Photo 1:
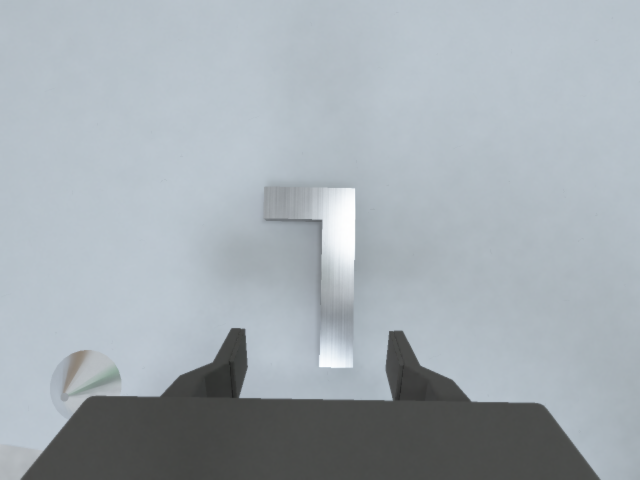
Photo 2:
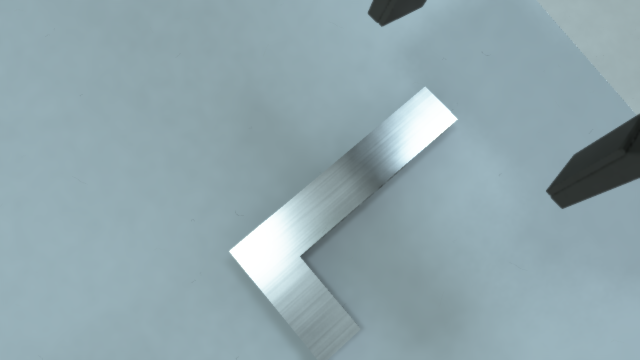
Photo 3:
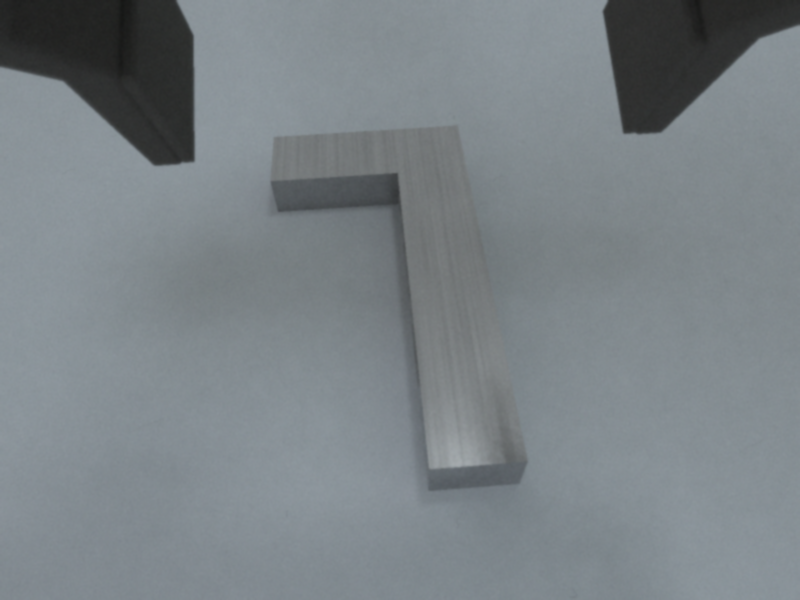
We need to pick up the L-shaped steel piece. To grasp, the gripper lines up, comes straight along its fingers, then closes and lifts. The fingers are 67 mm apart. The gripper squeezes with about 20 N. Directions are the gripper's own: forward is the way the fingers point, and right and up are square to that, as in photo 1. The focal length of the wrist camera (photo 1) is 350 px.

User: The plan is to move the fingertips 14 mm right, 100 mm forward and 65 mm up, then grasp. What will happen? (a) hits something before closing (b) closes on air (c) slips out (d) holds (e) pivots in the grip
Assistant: b
